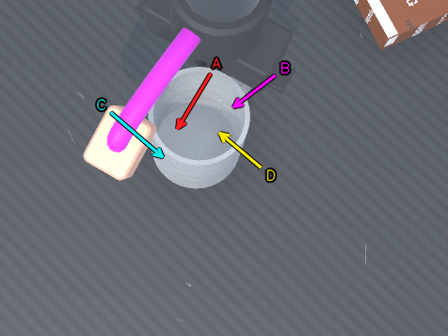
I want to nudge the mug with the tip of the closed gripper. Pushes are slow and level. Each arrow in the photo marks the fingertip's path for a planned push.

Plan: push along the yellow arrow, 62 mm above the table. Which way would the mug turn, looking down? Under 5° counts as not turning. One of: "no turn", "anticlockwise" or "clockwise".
no turn
